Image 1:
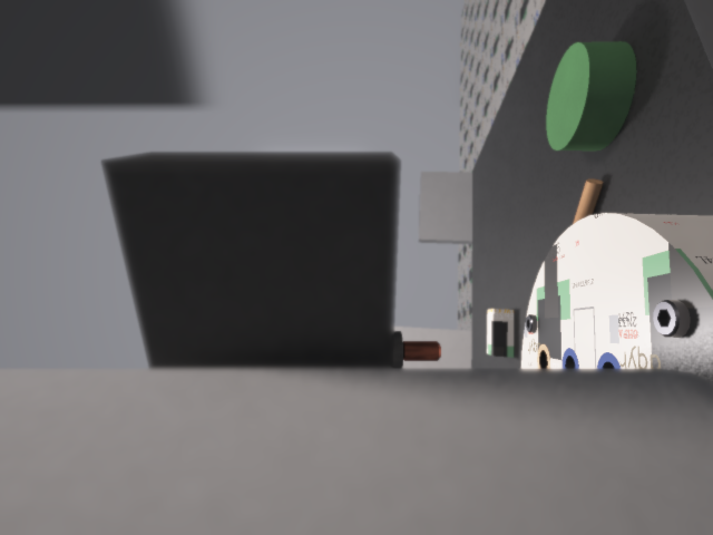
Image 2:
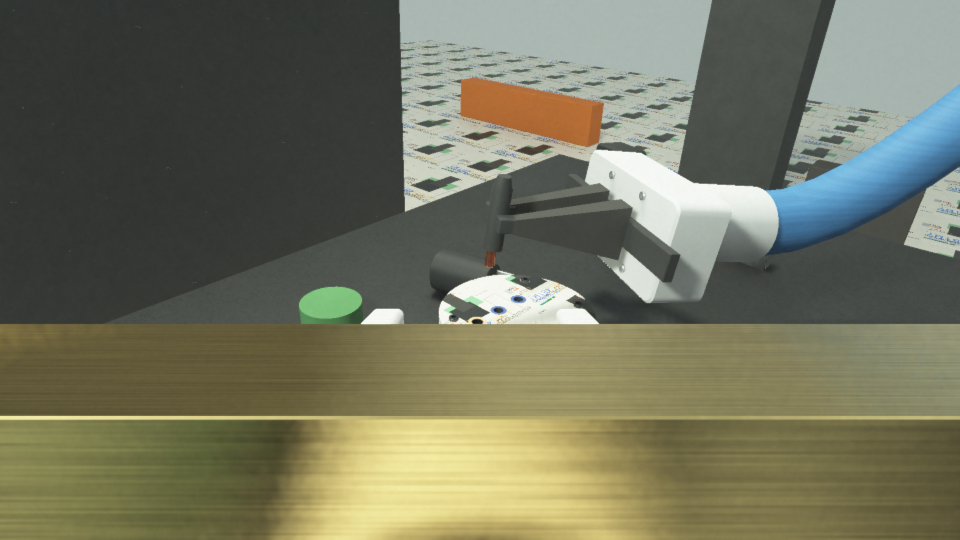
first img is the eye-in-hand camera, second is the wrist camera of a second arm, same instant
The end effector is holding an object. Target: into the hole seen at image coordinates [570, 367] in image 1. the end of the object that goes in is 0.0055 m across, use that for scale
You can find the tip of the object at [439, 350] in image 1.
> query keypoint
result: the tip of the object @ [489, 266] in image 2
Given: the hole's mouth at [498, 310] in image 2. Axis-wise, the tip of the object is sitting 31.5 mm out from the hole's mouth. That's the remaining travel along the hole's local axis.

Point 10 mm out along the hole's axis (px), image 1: [529, 364]
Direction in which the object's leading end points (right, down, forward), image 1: [1.00, 0.00, 0.00]
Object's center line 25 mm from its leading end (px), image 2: [496, 224]
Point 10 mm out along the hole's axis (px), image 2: [499, 295]
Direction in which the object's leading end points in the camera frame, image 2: [-0.15, 0.89, 0.44]
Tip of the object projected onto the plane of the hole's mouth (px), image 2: [486, 314]
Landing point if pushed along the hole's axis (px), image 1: [556, 358]
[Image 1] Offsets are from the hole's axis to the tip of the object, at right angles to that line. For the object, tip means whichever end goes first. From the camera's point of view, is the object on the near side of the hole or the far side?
The far side.
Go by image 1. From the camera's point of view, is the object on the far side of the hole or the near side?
The far side
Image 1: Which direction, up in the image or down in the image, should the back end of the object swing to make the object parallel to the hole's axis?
Up
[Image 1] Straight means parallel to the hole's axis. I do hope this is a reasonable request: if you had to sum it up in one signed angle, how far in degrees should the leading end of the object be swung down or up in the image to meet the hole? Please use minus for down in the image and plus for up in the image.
-3.8°
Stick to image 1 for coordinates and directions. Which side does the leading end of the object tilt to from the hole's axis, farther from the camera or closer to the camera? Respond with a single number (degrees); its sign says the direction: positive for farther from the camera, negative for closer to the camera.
5.7
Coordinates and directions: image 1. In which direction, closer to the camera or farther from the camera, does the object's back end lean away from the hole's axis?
Closer
